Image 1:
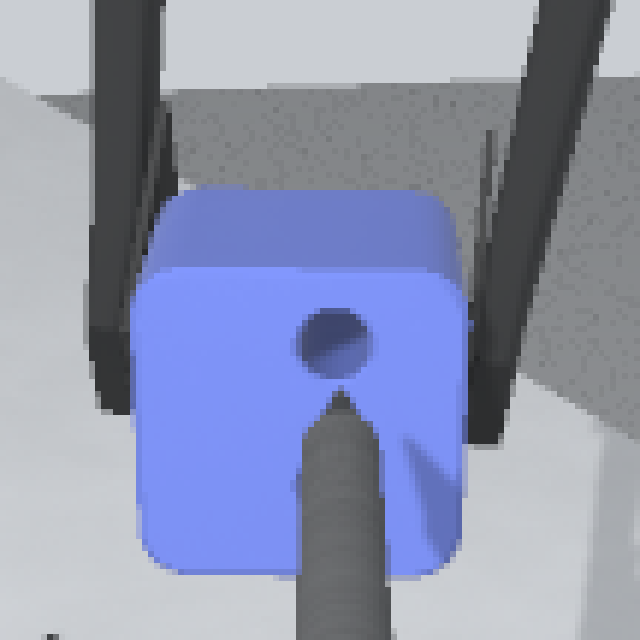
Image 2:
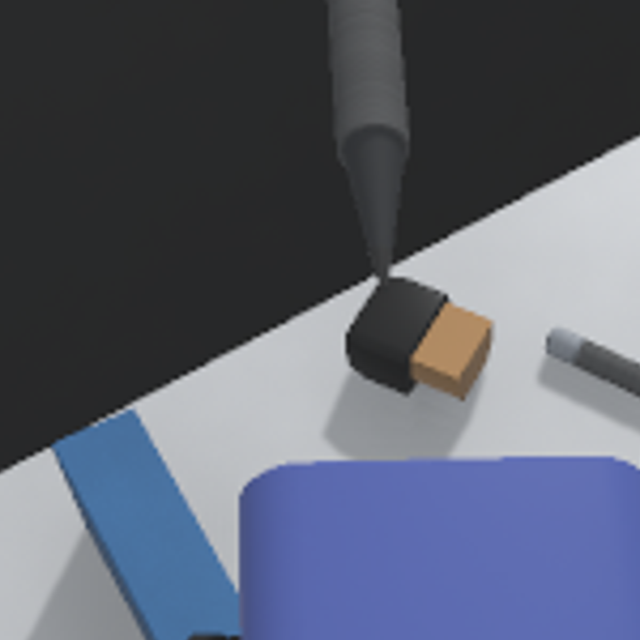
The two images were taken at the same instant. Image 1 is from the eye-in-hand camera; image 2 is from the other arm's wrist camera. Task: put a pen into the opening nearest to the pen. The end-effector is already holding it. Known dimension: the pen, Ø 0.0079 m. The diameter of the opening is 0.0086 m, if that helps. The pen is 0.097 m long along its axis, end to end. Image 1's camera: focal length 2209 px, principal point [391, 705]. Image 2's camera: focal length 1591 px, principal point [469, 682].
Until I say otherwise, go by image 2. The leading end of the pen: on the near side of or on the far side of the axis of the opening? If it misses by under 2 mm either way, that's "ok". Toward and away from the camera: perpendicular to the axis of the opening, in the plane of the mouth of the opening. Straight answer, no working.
Near side
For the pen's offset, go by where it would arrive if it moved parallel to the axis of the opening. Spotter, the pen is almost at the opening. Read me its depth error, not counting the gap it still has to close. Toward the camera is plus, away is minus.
+3 mm
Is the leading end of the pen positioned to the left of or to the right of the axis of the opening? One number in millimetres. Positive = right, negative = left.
-1
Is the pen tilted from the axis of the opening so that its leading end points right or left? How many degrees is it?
1 deg right
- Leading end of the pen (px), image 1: [340, 390]
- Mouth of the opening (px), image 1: [335, 346]
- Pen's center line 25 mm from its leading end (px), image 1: [341, 471]
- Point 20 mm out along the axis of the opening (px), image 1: [333, 404]
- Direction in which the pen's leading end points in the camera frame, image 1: [-0.03, -0.44, 0.90]
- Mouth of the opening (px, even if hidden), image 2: [402, 507]
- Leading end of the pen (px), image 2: [383, 289]
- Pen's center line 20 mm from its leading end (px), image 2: [372, 139]
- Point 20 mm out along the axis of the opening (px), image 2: [392, 343]
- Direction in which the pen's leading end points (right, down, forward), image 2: [0.08, 0.91, -0.41]
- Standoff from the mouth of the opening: 24 mm
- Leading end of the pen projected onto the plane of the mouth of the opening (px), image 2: [396, 489]
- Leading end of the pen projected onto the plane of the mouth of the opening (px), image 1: [341, 320]
